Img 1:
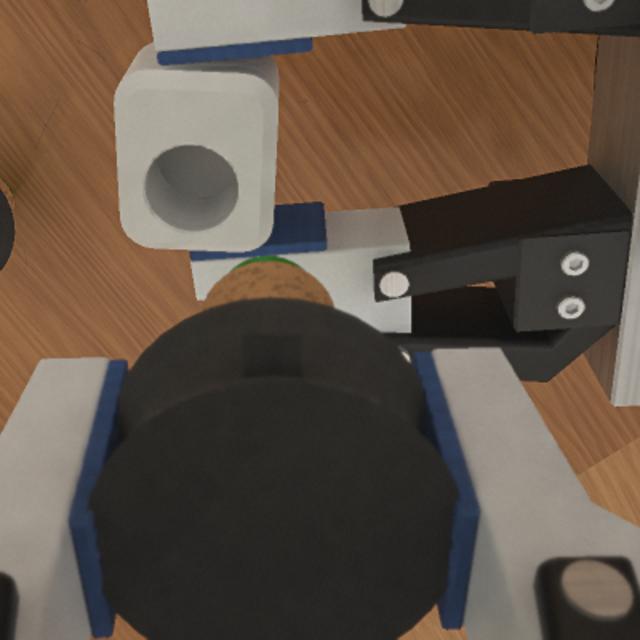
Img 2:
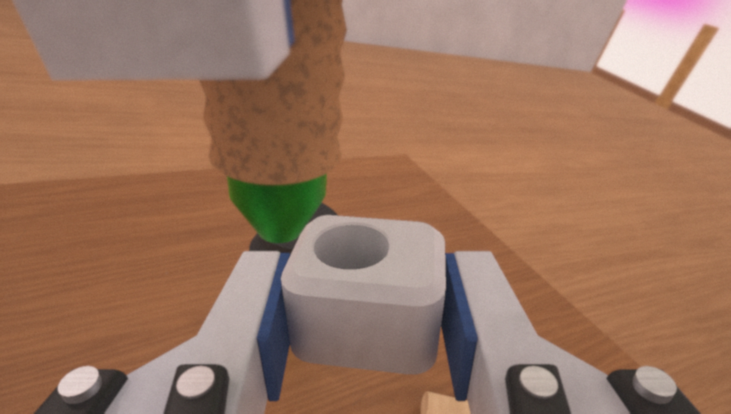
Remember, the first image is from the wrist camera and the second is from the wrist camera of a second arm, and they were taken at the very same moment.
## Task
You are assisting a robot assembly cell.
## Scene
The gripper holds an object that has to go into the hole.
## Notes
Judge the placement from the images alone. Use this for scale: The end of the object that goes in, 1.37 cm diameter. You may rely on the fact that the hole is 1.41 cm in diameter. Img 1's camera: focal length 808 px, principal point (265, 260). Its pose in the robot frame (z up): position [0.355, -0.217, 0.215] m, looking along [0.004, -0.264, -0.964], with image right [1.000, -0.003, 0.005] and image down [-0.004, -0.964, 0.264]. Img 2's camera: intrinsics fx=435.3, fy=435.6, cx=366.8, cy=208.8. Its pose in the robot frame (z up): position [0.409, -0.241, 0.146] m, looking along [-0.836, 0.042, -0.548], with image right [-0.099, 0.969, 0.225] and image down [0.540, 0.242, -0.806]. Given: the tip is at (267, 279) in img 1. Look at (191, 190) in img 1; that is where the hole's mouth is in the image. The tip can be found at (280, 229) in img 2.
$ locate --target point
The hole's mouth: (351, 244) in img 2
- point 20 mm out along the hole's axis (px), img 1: (176, 253)
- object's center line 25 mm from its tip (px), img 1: (269, 372)
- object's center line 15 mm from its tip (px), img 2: (276, 140)
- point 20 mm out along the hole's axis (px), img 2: (349, 144)
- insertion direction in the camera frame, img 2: [0.00, 0.85, 0.52]
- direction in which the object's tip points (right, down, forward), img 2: [-0.07, 0.83, 0.55]
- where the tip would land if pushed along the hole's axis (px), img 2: (286, 281)
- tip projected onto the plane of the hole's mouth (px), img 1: (268, 246)
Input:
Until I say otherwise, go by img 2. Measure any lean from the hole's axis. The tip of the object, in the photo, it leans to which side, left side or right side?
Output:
left
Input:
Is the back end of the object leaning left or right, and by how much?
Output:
Right, 4°
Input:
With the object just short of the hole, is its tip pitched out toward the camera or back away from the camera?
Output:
Back away from the camera
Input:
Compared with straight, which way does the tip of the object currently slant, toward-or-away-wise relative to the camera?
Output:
Away from the camera
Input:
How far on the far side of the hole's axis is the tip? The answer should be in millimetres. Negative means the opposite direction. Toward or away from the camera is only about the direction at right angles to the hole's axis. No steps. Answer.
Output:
-9
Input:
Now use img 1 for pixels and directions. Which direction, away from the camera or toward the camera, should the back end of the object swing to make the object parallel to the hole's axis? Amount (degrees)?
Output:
away, 5°
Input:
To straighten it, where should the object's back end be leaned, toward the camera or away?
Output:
It should be leaned away from the camera.
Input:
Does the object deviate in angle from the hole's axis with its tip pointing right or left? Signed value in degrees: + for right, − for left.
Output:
-1
